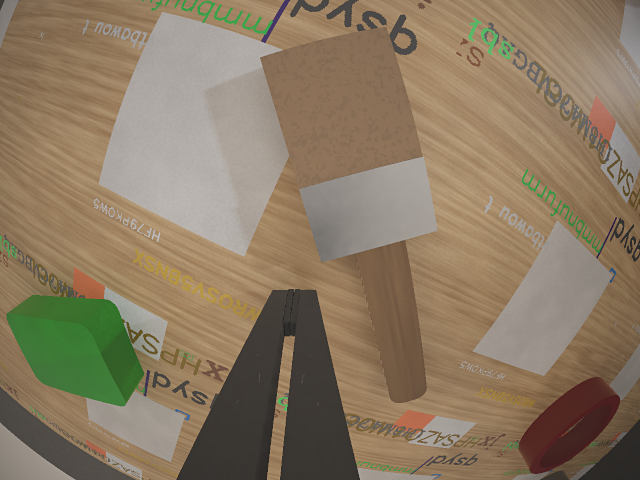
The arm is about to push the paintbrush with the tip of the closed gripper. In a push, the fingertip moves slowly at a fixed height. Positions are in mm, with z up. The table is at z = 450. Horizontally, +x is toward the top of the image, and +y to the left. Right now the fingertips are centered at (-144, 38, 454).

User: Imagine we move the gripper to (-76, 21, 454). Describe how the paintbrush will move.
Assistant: It slides, and turns clockwise by about 25° (seen from above).
